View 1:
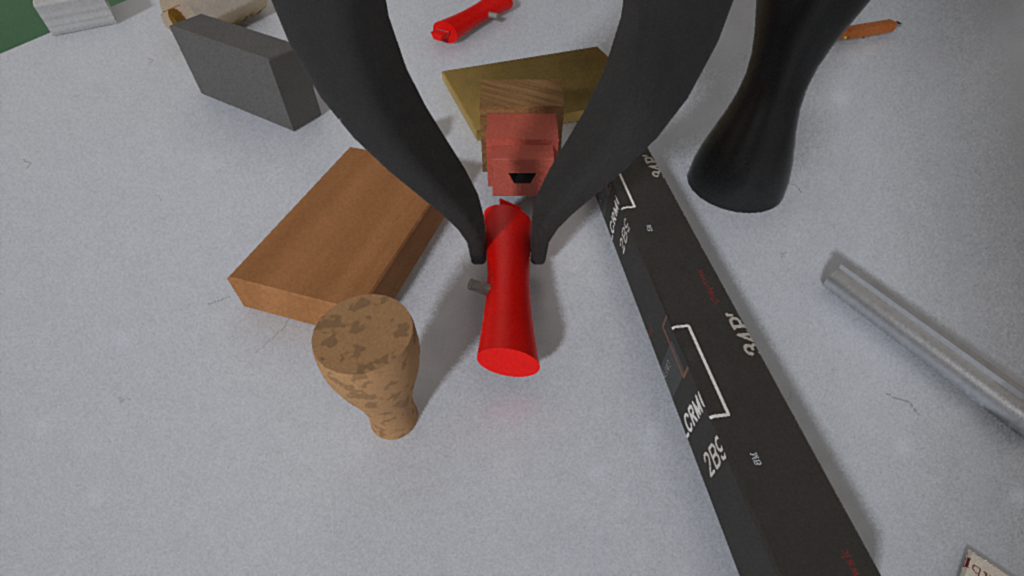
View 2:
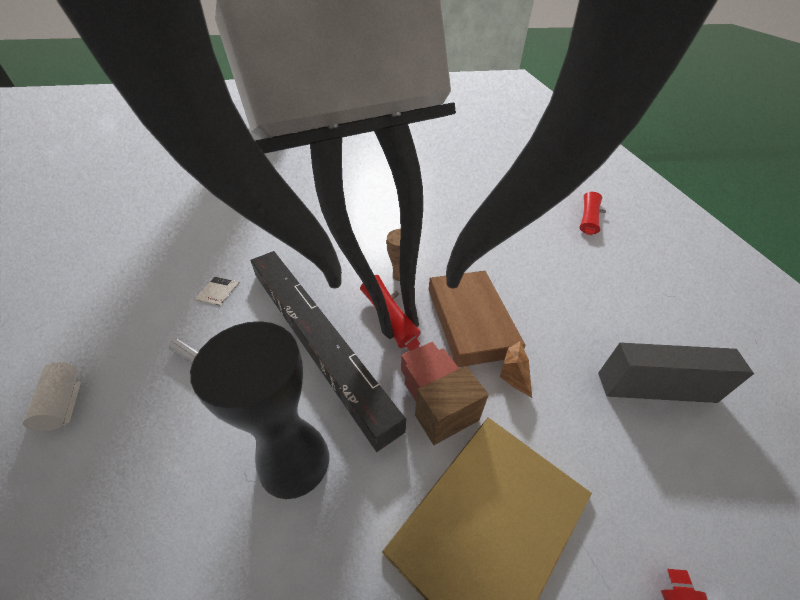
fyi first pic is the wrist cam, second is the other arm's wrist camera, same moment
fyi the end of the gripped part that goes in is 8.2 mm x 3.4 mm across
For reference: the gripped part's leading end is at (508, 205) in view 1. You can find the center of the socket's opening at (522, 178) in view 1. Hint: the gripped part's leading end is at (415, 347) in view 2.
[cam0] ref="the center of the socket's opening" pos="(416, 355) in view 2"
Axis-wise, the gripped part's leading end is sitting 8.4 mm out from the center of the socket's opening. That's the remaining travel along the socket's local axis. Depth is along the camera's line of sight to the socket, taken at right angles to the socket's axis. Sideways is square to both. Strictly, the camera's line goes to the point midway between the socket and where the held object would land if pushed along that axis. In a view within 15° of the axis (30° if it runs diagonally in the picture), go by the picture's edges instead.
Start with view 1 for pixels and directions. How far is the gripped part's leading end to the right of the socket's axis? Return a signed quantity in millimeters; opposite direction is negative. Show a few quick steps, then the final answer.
Tip at (508, 205), socket at (522, 178)
Gap along the axis ≈ 8.4 mm
Pushed straight in, it lands at (508, 190)
Its miss has a component of 14.1 px to the left
Scale that way ≈ 2.88 px/mm
Offset = 14.1 / 2.88 = 4.9 mm
So: -4.9
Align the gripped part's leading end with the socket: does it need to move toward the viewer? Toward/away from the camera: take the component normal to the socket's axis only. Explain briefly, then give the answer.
View 1: tip at (508, 205), socket at (522, 178)
View 2: tip at (415, 347), socket at (416, 355)
Let g be the gap along the axis, d the offset away from view 1's camera, and s the offset to the right in view 1
s ≈ -4.9 mm
In view 1 it looks 9.0 mm out along the axis: 0.59 g + 0.81 d + 0.02 s = 9.0
In view 2 it looks 4.1 mm out along the axis: 0.87 g - 0.45 d + 0.19 s = 4.1
Solving: g = 8.4 mm, d = 5.1 mm
So: Yes
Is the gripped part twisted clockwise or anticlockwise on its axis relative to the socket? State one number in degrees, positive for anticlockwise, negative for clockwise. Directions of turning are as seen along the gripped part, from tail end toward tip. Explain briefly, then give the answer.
Across its tip, its midline runs from (497, 201) to (518, 210)
Matched to the socket, that would run from (496, 206) to (519, 205)
So it's rolled about 28° clockwise
So: -28
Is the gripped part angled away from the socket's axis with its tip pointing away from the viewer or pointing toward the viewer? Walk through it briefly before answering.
If it were straight, the gripped part would be seen about 39° from end-on
It's seen about 37° from end-on
Its tail end leans 39 - 37 = 2° toward the viewer, so its tip points away from the viewer
So: Away
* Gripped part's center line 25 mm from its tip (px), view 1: (508, 256)
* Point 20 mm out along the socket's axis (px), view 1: (523, 216)
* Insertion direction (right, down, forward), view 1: [0.00, -0.75, 0.66]
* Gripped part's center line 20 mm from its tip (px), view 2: (400, 325)
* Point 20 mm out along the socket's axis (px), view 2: (400, 332)
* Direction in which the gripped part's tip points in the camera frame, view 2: [0.48, 0.66, -0.58]
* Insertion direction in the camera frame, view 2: [0.48, 0.64, -0.60]
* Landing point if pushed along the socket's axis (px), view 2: (422, 357)
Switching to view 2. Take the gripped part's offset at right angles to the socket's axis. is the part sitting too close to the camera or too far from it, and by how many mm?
too far from the camera, 6.6 mm
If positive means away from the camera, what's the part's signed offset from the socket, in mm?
+6.6 mm
